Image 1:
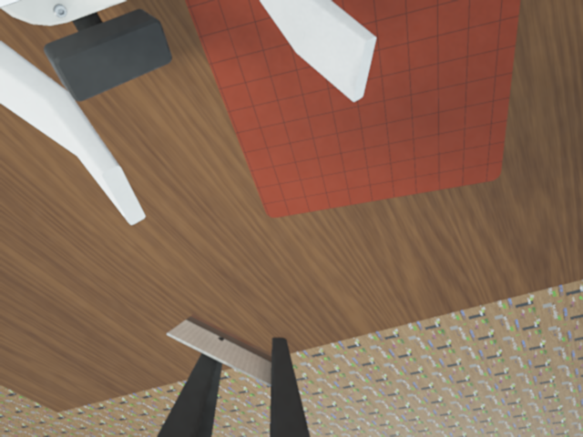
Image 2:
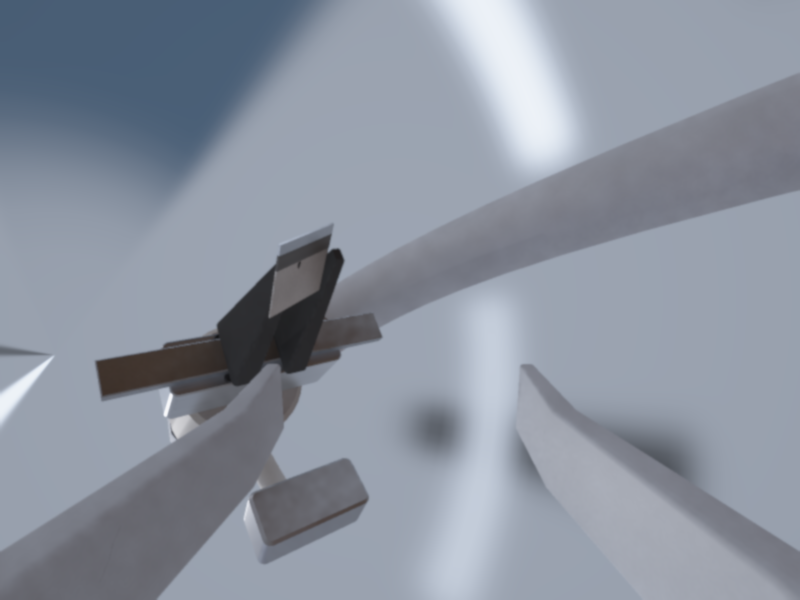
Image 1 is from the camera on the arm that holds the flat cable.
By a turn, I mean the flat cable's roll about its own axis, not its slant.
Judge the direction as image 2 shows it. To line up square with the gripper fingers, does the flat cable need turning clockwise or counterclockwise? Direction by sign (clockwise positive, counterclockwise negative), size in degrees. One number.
+25.9
